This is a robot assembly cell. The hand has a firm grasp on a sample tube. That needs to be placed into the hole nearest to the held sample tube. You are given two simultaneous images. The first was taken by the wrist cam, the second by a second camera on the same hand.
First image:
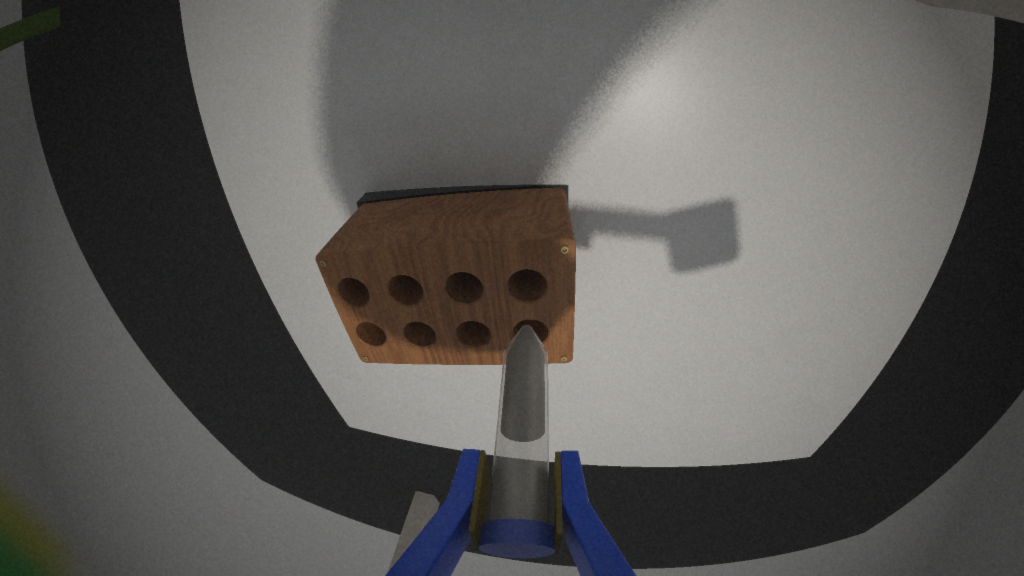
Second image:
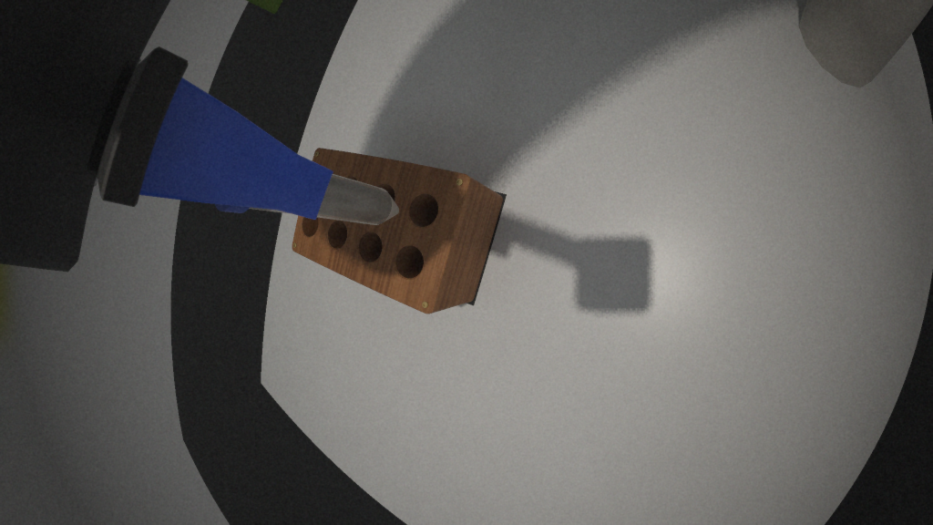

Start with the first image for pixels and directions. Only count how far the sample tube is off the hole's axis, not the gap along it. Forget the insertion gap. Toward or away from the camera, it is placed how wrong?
Too far away from the camera

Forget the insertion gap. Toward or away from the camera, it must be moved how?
Toward the camera

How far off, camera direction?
3.9 mm too far from the camera.
